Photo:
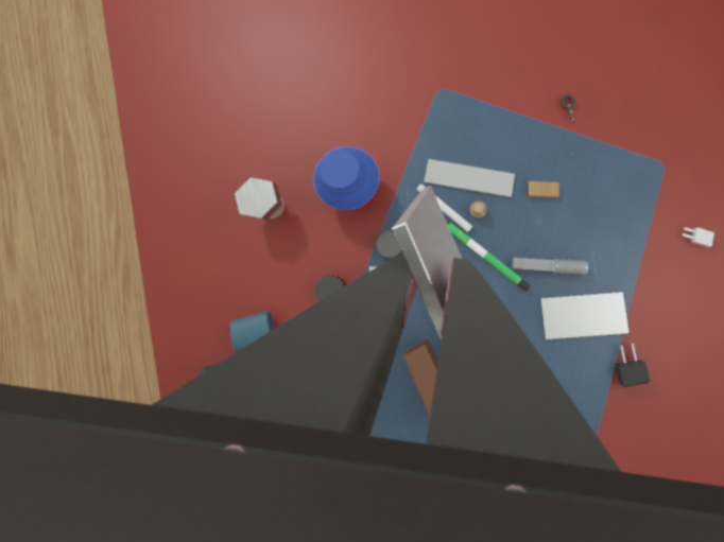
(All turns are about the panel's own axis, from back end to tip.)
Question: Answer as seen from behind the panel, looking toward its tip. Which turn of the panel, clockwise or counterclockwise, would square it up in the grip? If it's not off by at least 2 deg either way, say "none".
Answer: Clockwise

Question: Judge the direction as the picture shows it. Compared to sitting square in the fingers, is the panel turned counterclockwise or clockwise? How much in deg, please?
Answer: 30.0 deg counterclockwise

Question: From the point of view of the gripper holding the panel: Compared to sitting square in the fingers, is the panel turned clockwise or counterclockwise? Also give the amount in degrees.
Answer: 30.0 deg counterclockwise
